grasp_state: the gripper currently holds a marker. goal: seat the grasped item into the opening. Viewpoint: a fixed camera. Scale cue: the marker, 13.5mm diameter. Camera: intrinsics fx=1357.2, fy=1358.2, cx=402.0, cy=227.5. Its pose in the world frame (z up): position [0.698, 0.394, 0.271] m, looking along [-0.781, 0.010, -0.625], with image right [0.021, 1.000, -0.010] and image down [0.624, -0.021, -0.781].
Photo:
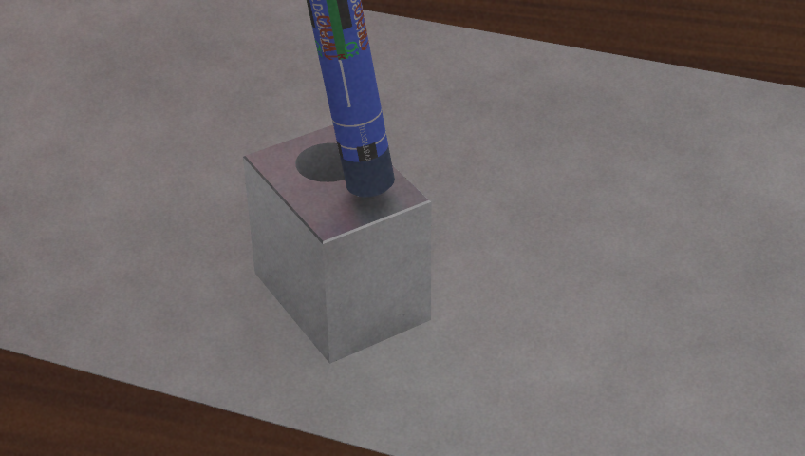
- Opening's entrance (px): (328, 162)
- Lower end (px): (371, 185)
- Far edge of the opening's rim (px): (328, 143)
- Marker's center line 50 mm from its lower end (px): (338, 22)
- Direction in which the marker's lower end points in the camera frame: [0.15, 0.81, 0.57]
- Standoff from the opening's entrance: 3.0 mm
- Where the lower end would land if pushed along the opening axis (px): (371, 194)
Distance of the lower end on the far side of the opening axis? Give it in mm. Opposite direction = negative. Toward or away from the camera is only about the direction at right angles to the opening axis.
-15.8
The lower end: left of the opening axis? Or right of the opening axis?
Right
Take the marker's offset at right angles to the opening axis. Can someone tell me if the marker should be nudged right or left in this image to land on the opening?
It should be nudged left.
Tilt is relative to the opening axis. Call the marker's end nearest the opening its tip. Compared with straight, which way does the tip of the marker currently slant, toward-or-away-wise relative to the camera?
Toward the camera
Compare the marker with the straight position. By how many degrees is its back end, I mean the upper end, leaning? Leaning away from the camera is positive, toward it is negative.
+4°
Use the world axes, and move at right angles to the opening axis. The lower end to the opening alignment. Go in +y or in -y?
-y
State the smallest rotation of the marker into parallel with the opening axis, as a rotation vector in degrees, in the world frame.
[-8, 4, 0]
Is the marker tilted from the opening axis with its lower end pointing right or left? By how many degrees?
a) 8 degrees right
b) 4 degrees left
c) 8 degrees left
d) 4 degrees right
a
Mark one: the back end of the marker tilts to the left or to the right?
left
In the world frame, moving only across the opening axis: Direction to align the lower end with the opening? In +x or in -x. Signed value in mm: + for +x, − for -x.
-15.4
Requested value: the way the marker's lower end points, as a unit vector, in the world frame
[0.06, 0.14, -0.99]
